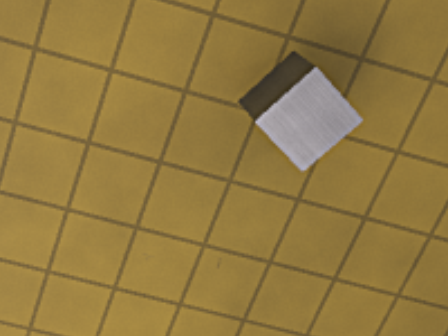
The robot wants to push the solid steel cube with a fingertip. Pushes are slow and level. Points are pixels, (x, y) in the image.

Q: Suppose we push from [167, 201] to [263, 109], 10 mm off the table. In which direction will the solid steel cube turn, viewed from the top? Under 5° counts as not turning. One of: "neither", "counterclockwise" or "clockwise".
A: clockwise
